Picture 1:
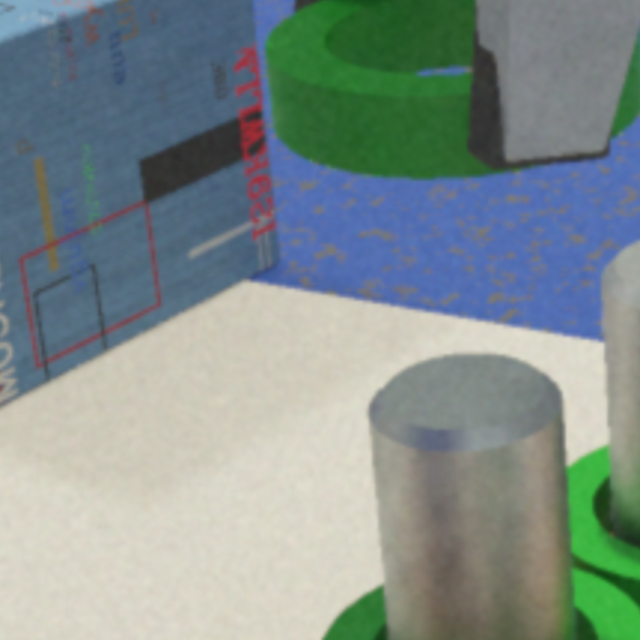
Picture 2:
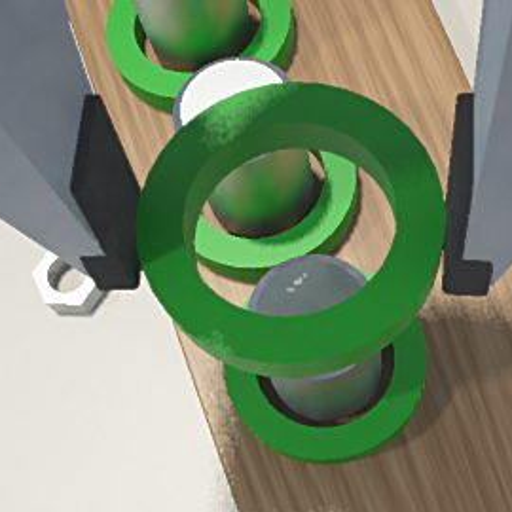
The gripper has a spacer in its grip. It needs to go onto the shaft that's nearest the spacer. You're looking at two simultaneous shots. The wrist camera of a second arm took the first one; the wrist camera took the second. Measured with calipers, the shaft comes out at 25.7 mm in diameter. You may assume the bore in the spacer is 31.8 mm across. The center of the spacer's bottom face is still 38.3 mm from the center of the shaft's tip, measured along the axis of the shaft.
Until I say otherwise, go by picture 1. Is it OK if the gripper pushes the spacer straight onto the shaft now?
Yes. It's lined up and straight, so guide it straight on.
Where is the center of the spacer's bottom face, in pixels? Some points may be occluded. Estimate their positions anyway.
(458, 109)
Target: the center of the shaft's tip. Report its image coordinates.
(464, 389)
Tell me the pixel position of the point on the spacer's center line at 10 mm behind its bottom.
(453, 32)
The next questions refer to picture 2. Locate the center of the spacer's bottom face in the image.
(294, 238)
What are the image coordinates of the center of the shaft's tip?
(311, 313)
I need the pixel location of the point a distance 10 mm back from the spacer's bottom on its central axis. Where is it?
(289, 216)
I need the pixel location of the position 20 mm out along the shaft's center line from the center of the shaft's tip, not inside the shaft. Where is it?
(303, 283)
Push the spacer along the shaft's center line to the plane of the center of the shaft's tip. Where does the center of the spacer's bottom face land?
(311, 303)
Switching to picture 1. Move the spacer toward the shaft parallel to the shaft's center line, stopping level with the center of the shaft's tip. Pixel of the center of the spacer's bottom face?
(478, 385)
